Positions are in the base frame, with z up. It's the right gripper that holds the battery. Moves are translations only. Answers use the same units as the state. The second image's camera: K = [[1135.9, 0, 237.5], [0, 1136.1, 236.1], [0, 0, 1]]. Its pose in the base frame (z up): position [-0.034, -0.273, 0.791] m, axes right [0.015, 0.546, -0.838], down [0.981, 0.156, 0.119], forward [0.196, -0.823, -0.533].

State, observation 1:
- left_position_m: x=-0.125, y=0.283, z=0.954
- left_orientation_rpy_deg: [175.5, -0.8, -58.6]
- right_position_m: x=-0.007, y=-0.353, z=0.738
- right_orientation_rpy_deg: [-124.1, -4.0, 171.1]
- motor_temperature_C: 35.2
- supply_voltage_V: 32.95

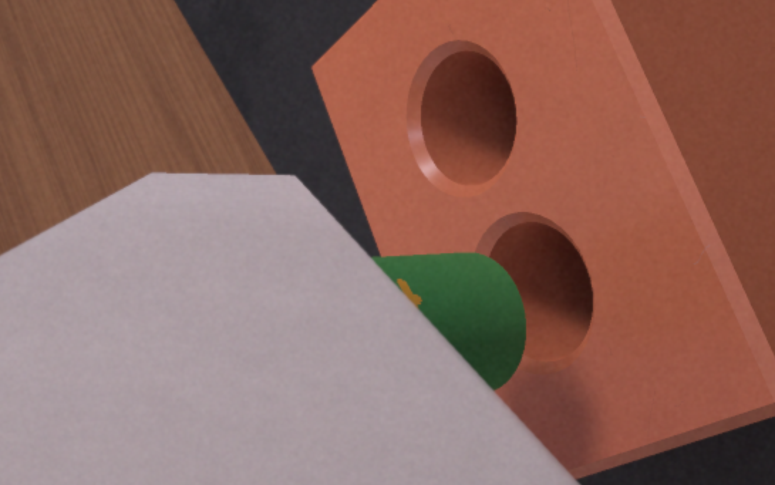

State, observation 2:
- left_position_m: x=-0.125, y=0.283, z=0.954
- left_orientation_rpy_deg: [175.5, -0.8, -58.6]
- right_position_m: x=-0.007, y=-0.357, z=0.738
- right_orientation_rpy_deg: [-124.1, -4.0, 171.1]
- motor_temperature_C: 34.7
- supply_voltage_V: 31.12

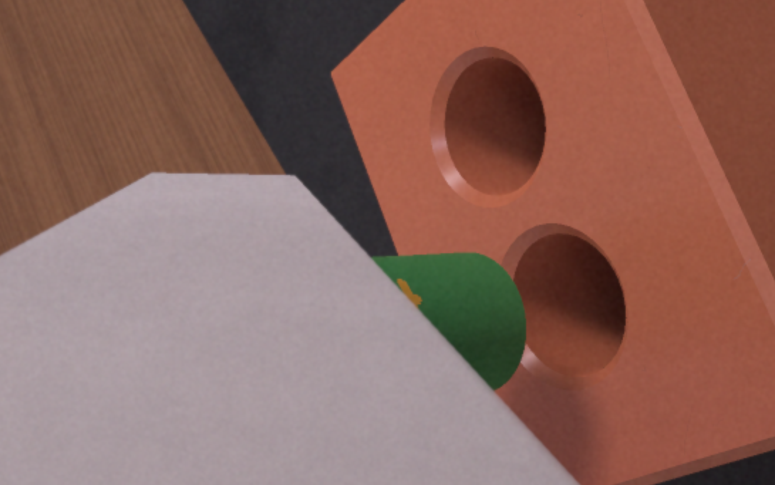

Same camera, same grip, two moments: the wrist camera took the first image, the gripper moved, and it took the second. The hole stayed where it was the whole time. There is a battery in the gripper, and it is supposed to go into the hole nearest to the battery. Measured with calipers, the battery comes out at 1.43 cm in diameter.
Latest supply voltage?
31.12 V
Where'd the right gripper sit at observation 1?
x=-0.007, y=-0.353, z=0.738
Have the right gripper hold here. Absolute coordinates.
x=-0.007, y=-0.357, z=0.738
